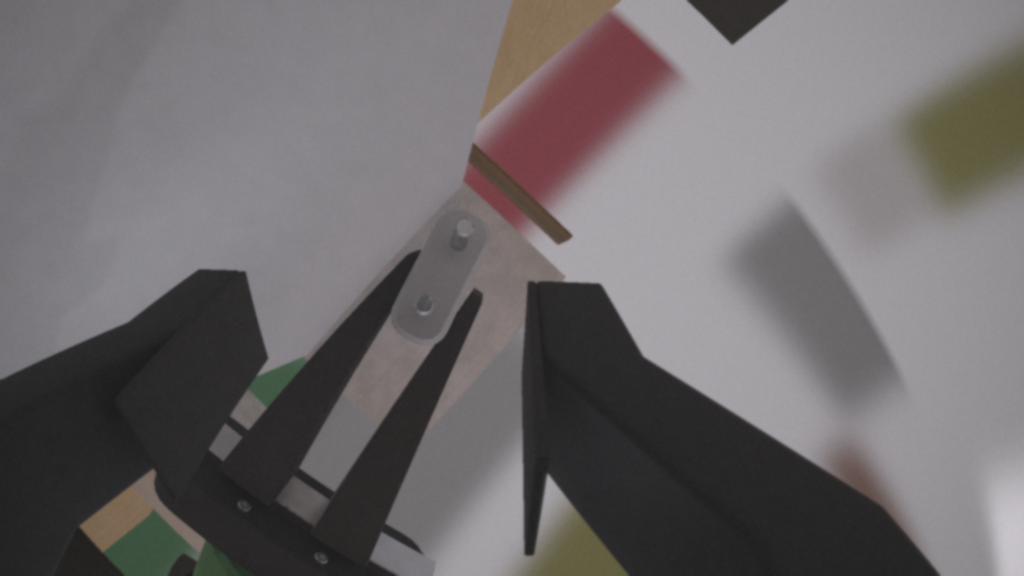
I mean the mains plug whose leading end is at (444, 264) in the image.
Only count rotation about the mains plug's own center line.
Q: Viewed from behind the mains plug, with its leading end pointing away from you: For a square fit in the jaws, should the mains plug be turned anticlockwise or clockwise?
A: anticlockwise
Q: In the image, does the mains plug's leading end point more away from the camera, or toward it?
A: toward
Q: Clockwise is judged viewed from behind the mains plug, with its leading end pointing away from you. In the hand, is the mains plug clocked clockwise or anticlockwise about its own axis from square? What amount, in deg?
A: 8 degrees clockwise
